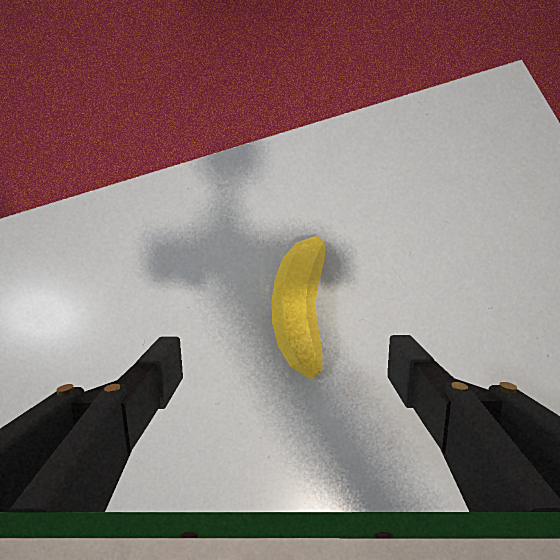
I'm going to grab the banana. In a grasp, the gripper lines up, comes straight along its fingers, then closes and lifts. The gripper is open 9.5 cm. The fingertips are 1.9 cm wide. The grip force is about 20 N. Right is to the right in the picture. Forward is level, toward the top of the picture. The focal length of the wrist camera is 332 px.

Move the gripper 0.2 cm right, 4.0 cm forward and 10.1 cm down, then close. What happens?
It's held firmly, and lifts cleanly.

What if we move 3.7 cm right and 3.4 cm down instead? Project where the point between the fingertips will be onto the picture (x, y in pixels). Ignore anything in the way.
(351, 356)

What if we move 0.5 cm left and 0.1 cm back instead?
(273, 359)

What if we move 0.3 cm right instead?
(292, 357)

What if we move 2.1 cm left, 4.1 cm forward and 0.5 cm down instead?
(242, 273)

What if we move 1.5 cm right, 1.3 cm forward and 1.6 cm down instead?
(314, 330)

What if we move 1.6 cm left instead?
(251, 357)

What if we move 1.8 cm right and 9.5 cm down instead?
(308, 356)

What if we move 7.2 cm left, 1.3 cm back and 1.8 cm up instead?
(105, 391)
